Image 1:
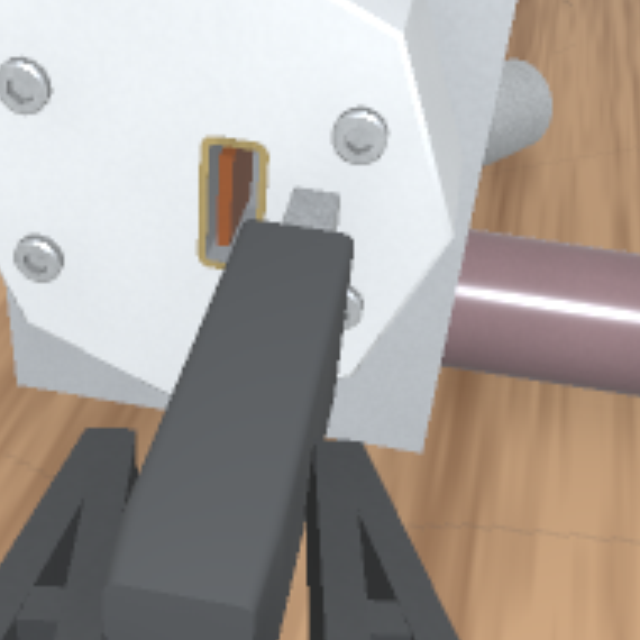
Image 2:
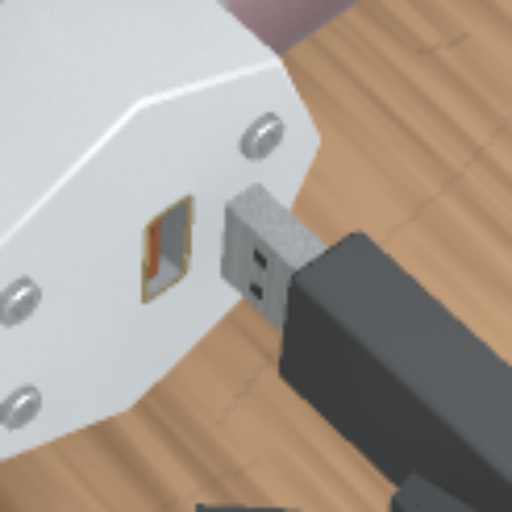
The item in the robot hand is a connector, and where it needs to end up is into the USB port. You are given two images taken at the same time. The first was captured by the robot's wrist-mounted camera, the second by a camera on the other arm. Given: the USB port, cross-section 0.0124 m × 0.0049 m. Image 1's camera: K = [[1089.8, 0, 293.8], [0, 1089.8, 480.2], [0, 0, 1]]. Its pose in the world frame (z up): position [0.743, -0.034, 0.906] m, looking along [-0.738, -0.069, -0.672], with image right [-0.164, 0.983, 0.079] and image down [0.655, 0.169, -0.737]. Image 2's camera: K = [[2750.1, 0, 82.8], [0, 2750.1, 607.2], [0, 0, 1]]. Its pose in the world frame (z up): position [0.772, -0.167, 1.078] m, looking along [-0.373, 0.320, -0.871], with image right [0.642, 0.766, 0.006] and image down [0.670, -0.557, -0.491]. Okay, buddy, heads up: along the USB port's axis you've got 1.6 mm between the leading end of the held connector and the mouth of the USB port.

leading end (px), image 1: (312, 245)
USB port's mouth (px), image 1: (231, 207)
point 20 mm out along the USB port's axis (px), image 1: (182, 320)
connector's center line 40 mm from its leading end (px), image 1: (224, 531)
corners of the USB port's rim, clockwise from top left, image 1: (208, 143), (260, 151), (253, 267), (205, 259)
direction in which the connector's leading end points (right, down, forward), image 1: [0.16, -0.65, 0.74]
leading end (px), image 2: (237, 228)
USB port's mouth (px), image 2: (167, 249)
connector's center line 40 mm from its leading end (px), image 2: (510, 483)
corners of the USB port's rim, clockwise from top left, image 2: (150, 224), (187, 199), (182, 273), (147, 298)
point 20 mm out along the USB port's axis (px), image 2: (299, 375)
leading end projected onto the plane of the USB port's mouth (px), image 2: (227, 219)
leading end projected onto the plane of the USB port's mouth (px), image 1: (314, 238)
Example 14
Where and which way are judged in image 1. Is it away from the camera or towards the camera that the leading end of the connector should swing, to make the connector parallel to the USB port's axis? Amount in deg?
0 degrees
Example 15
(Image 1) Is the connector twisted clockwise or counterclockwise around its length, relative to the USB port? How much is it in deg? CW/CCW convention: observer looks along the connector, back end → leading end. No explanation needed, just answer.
0 degrees
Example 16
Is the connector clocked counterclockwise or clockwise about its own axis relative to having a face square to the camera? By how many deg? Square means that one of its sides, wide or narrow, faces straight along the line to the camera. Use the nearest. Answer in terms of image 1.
counterclockwise, 10 degrees
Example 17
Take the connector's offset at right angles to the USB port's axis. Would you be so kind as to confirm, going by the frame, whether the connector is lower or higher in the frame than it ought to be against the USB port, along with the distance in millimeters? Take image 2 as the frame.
Higher, 6 mm
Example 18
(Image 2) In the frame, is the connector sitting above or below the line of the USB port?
Above
